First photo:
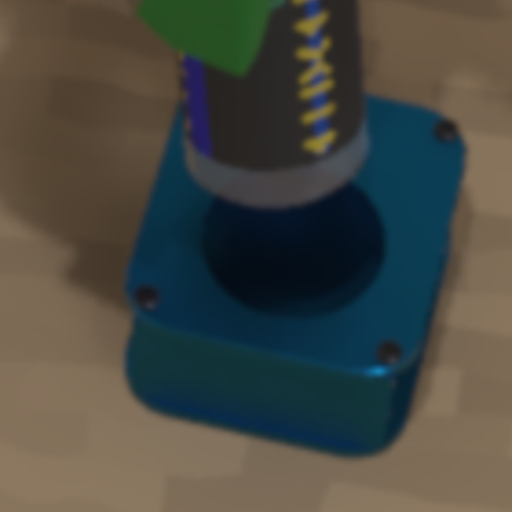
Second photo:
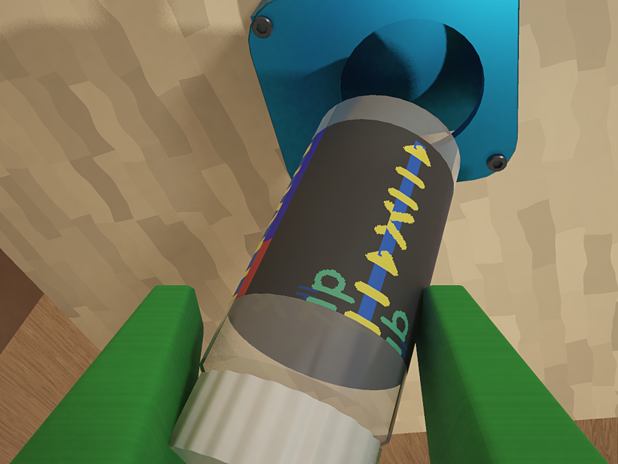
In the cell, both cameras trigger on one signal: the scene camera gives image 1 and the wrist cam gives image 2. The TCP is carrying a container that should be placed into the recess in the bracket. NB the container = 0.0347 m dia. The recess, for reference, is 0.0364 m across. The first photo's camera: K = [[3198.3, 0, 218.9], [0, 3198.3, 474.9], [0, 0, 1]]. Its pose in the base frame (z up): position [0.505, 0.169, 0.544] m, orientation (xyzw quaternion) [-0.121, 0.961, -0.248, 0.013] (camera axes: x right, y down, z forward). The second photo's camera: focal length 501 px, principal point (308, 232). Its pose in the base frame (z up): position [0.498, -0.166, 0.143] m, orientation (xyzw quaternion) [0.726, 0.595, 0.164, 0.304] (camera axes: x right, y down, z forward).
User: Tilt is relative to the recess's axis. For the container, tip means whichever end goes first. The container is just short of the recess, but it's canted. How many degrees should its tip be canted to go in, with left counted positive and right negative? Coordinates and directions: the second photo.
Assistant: +14.9°
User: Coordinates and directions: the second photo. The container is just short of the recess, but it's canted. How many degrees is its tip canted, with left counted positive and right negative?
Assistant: -14.9°
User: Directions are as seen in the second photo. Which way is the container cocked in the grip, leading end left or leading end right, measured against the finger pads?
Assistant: Right
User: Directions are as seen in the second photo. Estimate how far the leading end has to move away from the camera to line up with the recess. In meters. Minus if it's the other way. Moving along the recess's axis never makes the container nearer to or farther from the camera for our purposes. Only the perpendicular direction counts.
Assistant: -0.006
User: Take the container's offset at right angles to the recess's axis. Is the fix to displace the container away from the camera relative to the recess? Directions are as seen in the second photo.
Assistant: No
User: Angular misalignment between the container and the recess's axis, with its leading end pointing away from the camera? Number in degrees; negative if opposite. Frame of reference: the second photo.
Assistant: -12.6
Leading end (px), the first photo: (277, 157)
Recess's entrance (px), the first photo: (293, 239)
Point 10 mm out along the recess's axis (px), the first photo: (296, 211)
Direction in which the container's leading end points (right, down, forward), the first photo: [0.08, 0.73, 0.68]
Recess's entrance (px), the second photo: (410, 92)
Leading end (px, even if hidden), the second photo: (387, 149)
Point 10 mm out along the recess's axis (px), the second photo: (411, 110)
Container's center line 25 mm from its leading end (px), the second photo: (357, 229)
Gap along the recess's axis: 0.017 m
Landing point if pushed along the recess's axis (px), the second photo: (388, 116)
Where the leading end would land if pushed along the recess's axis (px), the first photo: (273, 206)
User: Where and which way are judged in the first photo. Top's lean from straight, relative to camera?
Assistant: 17.8° away from the camera.
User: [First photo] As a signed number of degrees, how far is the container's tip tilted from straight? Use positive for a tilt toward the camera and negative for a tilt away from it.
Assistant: +17.8°
